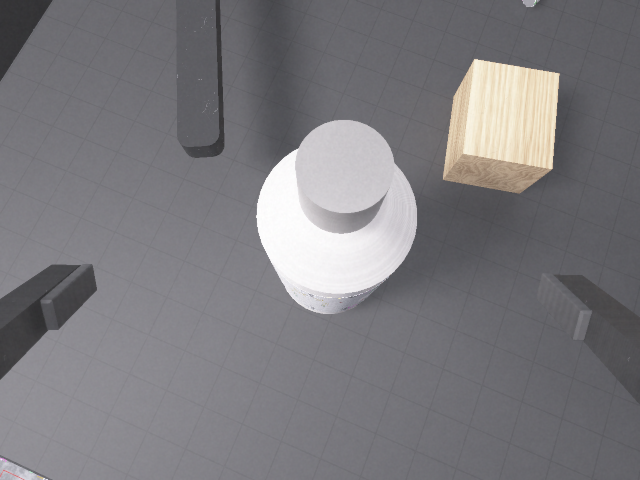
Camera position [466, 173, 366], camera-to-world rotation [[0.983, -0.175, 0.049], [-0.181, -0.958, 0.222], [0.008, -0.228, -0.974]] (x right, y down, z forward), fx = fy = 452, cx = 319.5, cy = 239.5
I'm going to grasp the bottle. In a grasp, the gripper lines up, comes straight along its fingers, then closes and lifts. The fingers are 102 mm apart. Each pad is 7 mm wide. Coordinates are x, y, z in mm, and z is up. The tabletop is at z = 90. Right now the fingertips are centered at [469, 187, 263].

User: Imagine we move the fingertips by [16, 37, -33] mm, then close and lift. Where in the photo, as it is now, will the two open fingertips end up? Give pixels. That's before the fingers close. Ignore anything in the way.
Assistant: [185, 170] and [501, 177]

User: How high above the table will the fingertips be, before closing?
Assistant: 139 mm

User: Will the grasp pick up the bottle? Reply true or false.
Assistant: true
